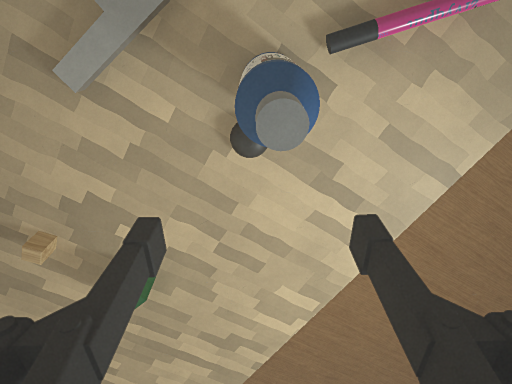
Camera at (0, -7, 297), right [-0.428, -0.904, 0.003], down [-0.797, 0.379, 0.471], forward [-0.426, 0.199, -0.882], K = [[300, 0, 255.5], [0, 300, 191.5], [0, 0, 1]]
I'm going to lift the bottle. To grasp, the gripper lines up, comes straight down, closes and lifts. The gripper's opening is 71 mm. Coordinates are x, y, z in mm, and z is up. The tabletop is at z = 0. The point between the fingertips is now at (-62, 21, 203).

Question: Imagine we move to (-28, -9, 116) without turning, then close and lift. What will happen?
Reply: It slips out as the fingers close.

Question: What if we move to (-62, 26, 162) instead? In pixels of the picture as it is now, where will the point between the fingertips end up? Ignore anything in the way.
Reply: (246, 188)

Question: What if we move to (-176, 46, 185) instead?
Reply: (299, 368)

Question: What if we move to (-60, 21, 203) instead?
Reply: (255, 230)

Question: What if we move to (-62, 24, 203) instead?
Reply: (249, 236)

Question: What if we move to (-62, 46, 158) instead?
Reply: (214, 198)

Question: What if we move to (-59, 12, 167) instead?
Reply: (271, 177)

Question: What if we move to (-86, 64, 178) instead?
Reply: (202, 268)
